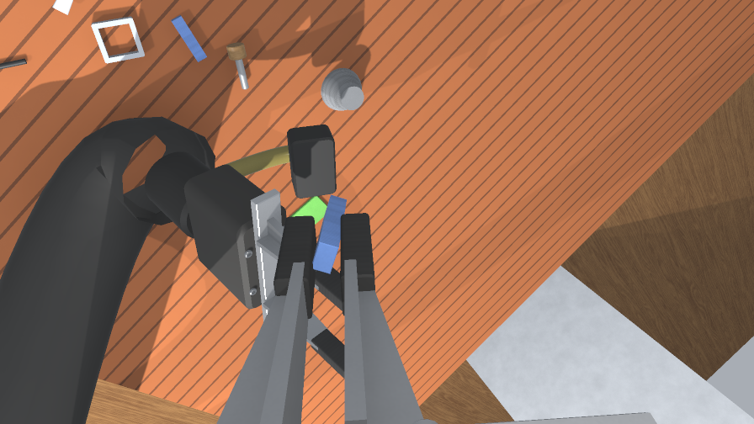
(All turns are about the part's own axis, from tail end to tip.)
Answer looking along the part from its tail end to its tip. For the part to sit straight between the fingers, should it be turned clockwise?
No
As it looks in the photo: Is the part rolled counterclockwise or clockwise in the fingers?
Clockwise
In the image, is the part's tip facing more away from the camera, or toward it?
Away
